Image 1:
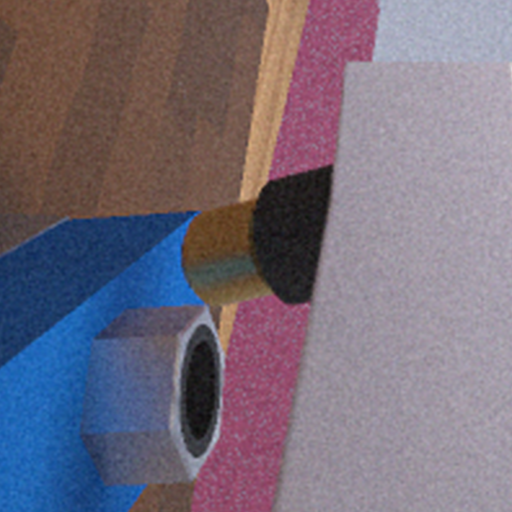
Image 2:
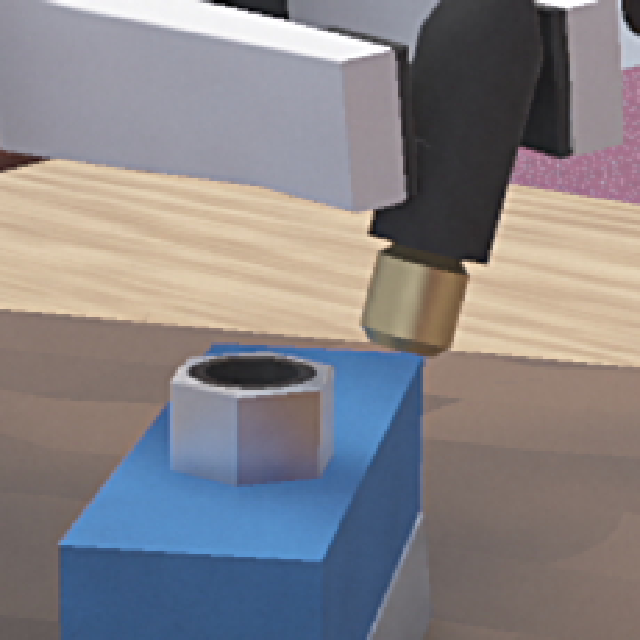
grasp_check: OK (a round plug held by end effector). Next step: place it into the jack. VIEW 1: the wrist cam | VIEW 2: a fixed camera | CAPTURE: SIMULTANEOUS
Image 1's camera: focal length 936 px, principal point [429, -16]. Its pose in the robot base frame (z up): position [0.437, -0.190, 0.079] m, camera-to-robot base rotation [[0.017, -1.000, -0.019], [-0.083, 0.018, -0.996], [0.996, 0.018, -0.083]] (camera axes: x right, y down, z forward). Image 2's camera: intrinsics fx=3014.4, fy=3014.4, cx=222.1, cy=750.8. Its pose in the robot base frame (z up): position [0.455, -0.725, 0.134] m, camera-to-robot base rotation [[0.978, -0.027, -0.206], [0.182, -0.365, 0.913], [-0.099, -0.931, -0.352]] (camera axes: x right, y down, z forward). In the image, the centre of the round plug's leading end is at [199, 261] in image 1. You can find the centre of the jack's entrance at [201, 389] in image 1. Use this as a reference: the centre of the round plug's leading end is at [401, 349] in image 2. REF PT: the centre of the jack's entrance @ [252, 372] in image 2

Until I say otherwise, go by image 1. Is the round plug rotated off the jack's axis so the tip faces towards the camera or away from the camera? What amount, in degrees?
15 degrees away
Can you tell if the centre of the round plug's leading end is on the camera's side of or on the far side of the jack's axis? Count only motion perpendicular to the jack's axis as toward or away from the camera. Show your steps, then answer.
Image 1: tip at [199, 261], jack at [201, 389]
Image 2: tip at [401, 349], jack at [252, 372]
Let g be the gap along the axis, d the offset away from image 1's camera, and s the offset downward in image 1
s ≈ -17.5 mm
In image 1 it looks -1.0 mm out along the axis: 0.95 g + 0.33 d + 0.02 s = -1.0
In image 2 it looks 3.3 mm out along the axis: 0.97 g - 0.22 d + 0.13 s = 3.3
Solving: g = 3.2 mm, d = -11.2 mm
=> Camera's side
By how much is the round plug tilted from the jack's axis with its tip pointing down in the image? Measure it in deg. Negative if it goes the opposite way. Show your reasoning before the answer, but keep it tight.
Tip at [199, 261]
10 mm back along its center line: [261, 246]
If it were straight, that would be at [269, 256]
The difference has a component of 9.3 px up in the image
At about 7.39 px/mm, that's 9.3 / 7.39 = 1.3 mm
Its back end leans asin(1.3 / 10) = 7° that way, so its tip points down in the image
=> 7
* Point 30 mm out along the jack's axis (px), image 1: [403, 378]
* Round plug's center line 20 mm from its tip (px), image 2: [438, 206]
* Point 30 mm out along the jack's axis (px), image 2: [253, 155]
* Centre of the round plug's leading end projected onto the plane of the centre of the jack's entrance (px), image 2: [401, 371]
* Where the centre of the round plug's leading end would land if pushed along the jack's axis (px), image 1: [178, 262]
